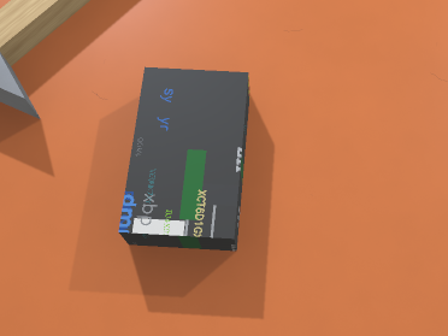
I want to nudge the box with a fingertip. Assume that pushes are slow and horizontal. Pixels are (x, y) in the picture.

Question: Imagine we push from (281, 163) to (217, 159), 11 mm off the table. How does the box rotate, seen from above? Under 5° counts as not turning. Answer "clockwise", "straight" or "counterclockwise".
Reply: straight

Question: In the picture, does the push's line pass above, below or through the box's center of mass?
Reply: Through it

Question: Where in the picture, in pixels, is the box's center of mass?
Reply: (189, 157)

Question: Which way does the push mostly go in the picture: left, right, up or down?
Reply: left
